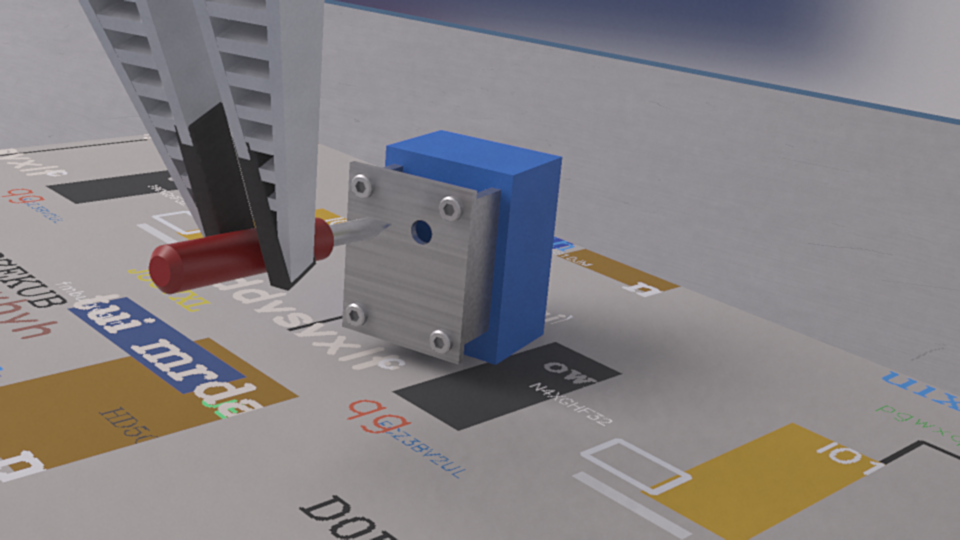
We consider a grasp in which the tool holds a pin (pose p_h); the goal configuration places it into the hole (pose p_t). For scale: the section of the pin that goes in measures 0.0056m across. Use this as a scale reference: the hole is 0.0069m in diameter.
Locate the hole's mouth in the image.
(421, 232)
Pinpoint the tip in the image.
(390, 223)
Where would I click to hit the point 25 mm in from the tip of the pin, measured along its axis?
(328, 236)
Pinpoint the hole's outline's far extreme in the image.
(411, 236)
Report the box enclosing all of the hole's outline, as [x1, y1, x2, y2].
[410, 219, 432, 244]
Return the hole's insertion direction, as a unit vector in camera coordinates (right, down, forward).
[0.51, -0.25, 0.82]
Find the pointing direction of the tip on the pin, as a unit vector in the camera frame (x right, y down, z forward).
[0.55, -0.15, 0.82]
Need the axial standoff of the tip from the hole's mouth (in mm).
7
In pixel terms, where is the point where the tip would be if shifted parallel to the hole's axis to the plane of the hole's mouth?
(405, 218)
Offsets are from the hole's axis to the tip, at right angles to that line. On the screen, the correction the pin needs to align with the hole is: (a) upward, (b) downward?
(b) downward
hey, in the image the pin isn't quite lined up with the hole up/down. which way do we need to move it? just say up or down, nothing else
down
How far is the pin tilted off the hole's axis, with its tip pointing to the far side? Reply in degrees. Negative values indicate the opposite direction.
0
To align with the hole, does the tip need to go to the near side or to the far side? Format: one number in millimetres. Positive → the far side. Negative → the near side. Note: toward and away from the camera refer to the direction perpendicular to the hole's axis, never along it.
-3
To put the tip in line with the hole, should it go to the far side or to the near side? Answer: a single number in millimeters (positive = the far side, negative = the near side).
-3
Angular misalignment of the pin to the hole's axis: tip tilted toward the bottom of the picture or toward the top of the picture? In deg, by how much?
6° down
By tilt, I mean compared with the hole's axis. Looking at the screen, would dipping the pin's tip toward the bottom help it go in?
No
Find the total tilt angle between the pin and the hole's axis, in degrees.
6
